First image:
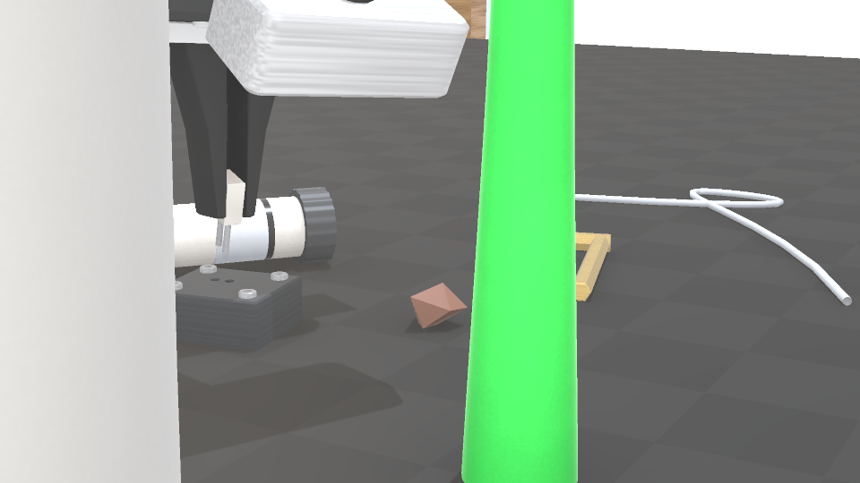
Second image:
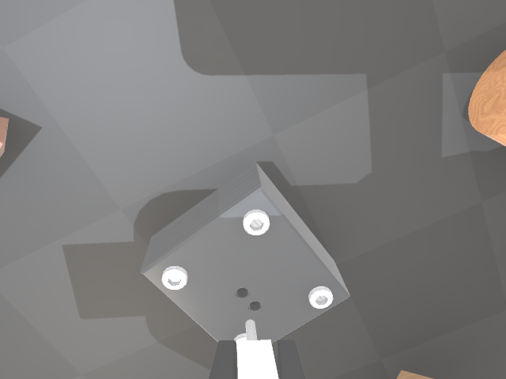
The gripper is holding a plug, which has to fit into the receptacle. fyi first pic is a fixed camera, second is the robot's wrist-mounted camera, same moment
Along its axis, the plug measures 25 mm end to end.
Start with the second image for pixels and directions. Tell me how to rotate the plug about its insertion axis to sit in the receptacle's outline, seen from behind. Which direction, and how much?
Counterclockwise, 36 degrees
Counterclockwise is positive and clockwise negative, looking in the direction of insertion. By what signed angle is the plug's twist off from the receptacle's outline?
-36°
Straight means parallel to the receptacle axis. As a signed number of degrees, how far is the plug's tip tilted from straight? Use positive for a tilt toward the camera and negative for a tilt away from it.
-15°
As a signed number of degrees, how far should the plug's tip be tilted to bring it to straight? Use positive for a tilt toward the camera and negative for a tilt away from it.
+15°
